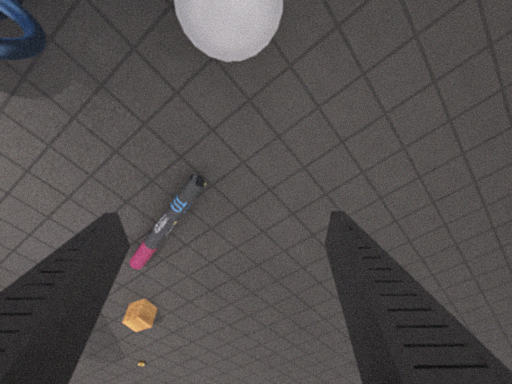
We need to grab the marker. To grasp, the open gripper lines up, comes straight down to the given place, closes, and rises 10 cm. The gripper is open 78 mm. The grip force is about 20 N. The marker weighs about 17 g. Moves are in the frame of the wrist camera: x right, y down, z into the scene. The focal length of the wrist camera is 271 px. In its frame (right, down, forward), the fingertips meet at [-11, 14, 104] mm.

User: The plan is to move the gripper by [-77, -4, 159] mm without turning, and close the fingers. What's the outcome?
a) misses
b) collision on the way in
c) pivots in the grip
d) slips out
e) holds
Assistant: e

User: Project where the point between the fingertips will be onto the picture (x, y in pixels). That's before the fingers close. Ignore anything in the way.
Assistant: [165, 202]

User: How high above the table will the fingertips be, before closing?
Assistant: 6 mm

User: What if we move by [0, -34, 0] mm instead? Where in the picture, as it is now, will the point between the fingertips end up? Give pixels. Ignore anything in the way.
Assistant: [226, 139]

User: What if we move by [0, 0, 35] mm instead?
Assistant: [233, 219]

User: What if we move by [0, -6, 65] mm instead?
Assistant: [237, 205]

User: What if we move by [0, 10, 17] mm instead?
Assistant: [230, 246]

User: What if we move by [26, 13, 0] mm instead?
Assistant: [293, 261]

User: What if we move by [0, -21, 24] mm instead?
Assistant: [232, 178]

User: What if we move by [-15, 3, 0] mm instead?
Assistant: [187, 238]
